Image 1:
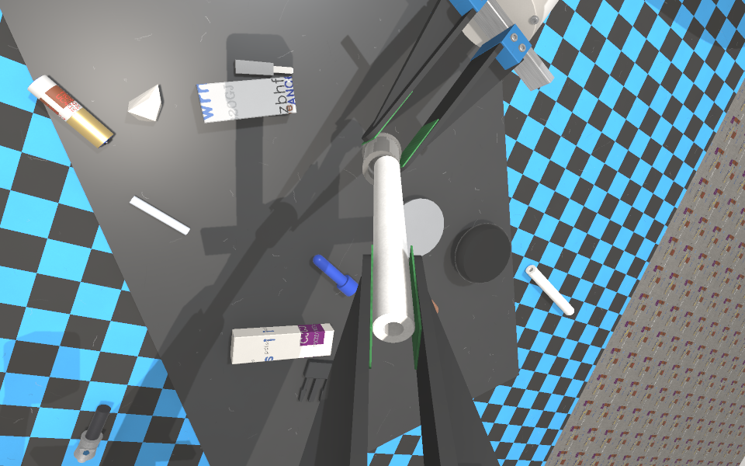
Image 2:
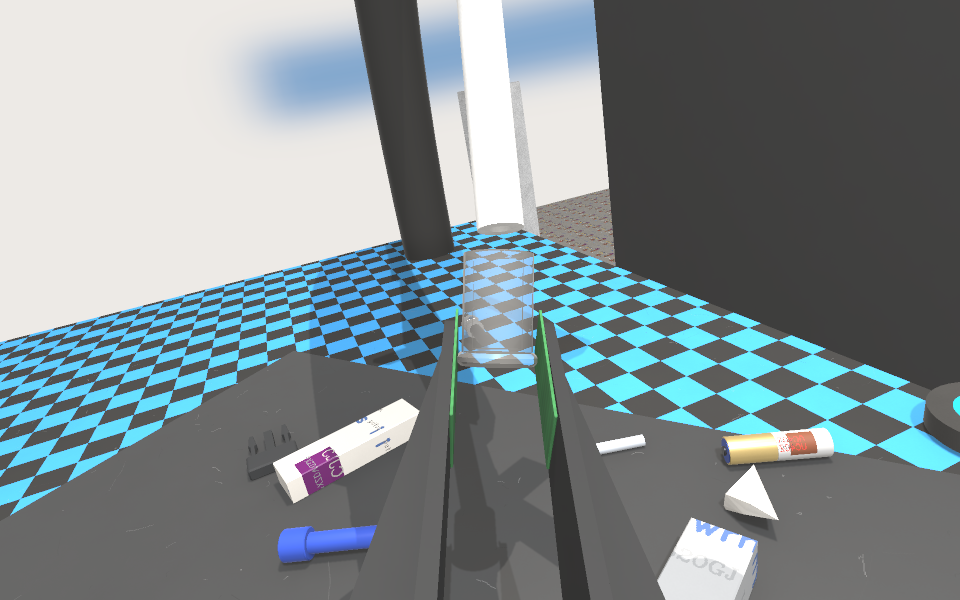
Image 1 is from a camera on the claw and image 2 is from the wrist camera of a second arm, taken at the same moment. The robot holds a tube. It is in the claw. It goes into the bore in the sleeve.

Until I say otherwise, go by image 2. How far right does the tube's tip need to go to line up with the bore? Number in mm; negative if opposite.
0
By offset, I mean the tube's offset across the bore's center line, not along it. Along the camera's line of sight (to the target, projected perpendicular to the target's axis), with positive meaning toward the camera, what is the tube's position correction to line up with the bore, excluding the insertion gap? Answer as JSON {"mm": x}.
{"mm": -4}
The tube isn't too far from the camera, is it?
No, it isn't.
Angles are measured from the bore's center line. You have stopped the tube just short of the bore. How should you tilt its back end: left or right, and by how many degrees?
Right, 6.3°
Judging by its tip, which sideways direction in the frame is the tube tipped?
Right
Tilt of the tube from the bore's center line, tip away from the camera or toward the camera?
Toward
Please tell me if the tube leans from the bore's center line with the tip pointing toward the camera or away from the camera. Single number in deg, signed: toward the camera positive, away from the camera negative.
4.0
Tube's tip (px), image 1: [386, 167]
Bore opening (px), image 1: [381, 169]
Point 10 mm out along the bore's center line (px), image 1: [380, 176]
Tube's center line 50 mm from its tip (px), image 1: [389, 225]
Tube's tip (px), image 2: [500, 229]
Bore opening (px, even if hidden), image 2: [498, 254]
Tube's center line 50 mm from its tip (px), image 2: [483, 51]
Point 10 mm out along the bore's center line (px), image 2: [499, 217]
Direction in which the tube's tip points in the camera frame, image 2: [0.09, 0.99, -0.13]
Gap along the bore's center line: 6 mm
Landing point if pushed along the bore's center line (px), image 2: [500, 252]
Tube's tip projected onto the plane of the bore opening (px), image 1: [386, 163]
